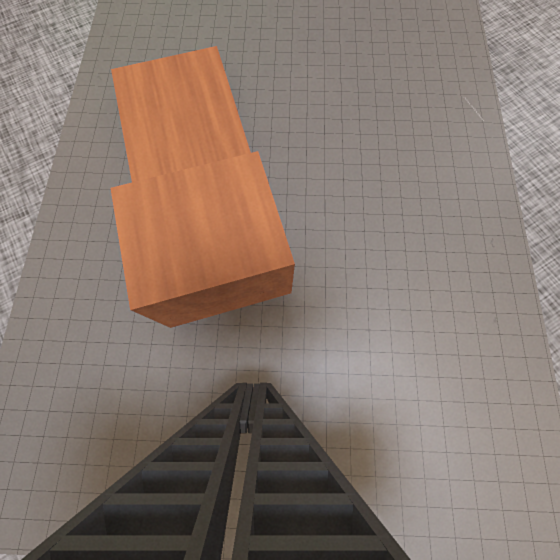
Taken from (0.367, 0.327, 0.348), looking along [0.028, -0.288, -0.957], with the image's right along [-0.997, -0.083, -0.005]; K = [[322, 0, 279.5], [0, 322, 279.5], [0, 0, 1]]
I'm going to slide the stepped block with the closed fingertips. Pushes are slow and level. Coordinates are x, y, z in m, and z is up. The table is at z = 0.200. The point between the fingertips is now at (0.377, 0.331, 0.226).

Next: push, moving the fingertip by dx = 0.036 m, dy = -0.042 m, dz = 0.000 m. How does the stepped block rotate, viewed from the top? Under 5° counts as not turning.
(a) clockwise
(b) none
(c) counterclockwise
a

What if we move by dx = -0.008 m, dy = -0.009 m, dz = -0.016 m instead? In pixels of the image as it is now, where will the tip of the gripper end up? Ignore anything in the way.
(279, 364)

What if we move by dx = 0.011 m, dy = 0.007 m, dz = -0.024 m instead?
(229, 401)
